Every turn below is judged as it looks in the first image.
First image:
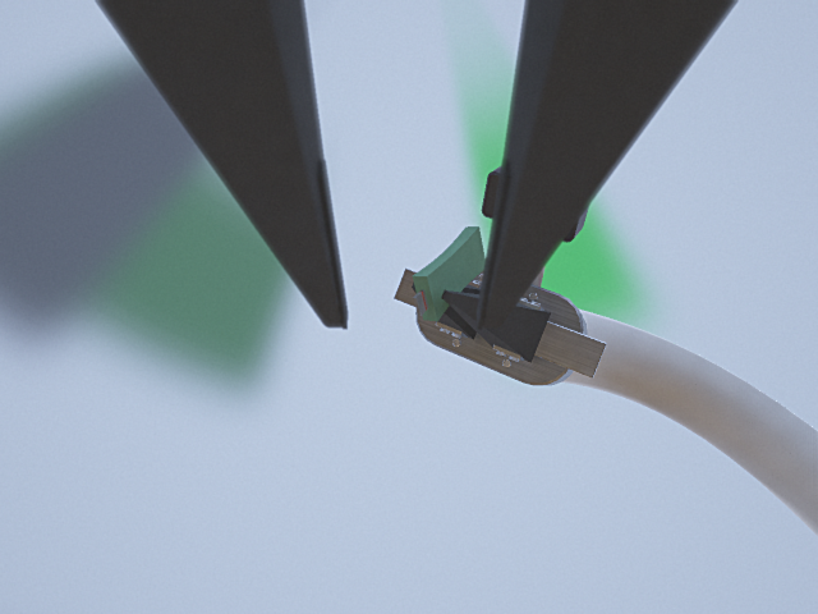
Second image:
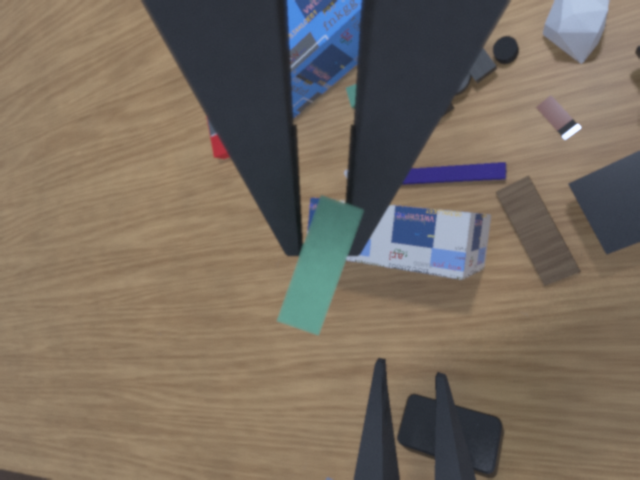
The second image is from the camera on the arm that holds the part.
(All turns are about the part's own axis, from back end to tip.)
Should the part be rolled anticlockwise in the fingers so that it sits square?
No
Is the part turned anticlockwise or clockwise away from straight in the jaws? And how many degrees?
Anticlockwise, 19 degrees
